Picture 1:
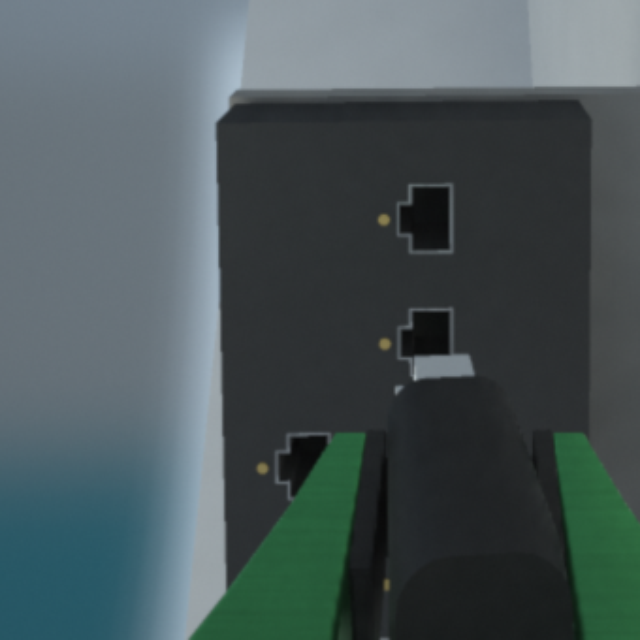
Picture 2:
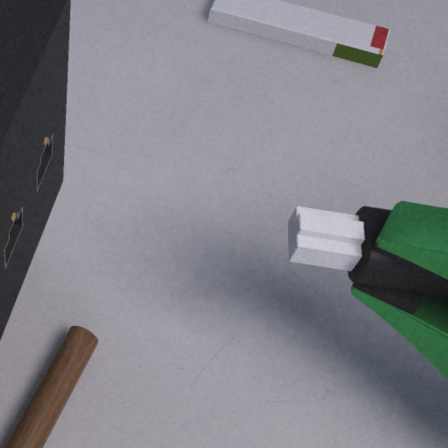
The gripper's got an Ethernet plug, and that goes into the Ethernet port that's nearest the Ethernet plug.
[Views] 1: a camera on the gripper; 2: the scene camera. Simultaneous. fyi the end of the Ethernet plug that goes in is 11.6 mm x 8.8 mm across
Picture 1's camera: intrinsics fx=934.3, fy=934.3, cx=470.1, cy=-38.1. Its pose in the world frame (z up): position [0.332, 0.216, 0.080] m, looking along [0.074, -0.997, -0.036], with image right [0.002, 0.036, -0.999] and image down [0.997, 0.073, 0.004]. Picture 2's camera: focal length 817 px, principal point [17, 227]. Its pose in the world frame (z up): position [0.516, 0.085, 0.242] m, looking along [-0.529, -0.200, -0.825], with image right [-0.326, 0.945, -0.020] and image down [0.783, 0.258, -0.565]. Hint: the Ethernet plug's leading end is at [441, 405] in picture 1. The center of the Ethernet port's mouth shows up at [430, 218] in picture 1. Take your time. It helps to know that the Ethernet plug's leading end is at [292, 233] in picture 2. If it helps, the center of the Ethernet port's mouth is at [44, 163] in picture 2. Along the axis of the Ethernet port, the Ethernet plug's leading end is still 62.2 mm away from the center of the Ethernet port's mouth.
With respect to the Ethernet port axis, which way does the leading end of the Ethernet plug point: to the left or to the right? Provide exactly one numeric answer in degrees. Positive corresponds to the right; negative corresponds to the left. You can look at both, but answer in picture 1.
-3
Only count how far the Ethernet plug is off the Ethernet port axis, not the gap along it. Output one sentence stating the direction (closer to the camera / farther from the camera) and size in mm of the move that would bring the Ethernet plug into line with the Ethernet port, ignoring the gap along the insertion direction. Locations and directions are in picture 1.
Move it 0.7 mm closer to the camera.
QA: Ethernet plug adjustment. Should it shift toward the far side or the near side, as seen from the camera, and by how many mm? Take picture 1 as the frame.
Near side, 0.7 mm
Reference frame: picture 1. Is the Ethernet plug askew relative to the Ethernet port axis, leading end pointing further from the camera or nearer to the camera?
Further
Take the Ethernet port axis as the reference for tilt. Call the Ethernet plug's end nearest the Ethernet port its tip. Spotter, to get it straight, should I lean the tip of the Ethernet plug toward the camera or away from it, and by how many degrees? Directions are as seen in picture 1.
Toward the camera, 9°
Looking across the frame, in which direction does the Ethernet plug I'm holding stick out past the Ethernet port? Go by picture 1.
To the right.
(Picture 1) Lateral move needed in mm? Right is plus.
-1.7 mm
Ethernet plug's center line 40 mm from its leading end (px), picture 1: [473, 603]
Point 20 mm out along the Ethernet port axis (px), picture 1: [429, 260]
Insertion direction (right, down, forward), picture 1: [-0.04, -0.07, 1.00]
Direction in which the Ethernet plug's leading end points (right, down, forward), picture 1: [-0.09, 0.09, 0.99]
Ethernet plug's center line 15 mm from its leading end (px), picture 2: [355, 243]
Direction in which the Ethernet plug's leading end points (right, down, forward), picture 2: [-0.99, -0.16, 0.07]
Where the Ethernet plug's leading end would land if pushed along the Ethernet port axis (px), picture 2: [43, 169]
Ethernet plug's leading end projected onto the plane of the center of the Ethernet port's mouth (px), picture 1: [440, 222]
